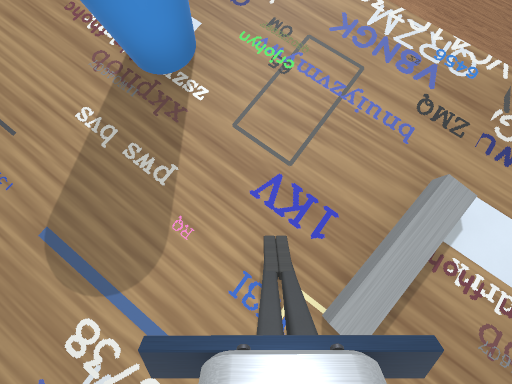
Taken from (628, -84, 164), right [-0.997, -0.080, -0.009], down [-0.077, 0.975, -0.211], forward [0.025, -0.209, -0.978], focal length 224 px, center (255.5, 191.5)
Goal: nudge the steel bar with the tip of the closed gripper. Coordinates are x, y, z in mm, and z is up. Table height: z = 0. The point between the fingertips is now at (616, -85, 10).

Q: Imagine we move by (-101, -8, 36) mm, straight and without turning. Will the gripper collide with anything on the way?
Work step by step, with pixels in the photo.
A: Path of the gripper's tip: (275, 239) to (478, 238)
Height above the table: 10 mm to 46 mm
Nothing is in the way.
Answer: No.
